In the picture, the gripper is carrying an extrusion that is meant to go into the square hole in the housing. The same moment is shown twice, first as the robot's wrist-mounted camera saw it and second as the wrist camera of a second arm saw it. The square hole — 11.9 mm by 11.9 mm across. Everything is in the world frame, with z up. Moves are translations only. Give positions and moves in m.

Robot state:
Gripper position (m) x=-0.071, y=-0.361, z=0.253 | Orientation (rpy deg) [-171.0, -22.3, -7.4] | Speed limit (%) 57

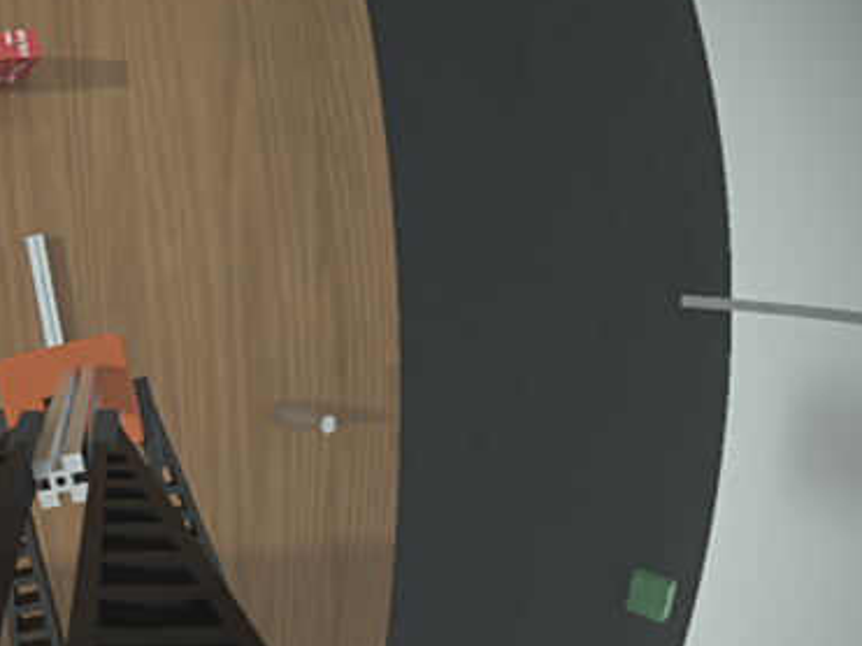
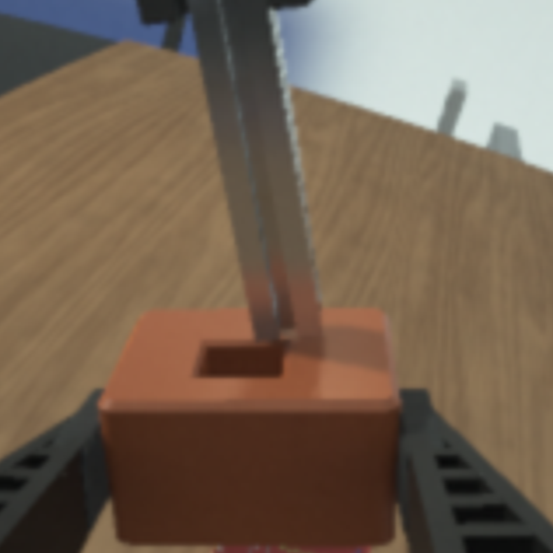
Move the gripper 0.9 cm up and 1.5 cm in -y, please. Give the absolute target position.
x=-0.071, y=-0.376, z=0.262
